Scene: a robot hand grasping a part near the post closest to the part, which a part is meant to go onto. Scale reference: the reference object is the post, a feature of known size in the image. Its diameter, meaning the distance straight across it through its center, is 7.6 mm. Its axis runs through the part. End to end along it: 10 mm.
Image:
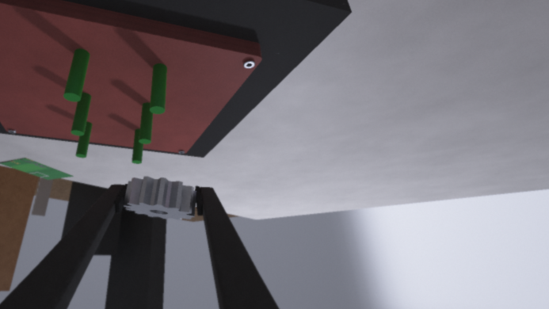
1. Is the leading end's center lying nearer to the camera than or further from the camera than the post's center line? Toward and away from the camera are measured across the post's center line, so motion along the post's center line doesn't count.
further

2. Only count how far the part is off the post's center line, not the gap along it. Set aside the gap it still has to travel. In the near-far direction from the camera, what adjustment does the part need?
Move it nearer the camera.

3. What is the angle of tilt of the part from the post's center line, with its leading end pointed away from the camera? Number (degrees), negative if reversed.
1

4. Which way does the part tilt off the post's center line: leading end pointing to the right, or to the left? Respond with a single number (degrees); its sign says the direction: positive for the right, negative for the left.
6
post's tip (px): [157, 110]
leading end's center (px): [162, 187]
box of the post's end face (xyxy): [149, 106, 164, 114]
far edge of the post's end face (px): [157, 114]
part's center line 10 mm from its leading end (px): [158, 210]
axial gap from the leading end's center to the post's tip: 38 mm
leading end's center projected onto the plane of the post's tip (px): [166, 113]
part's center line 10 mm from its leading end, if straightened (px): [161, 211]
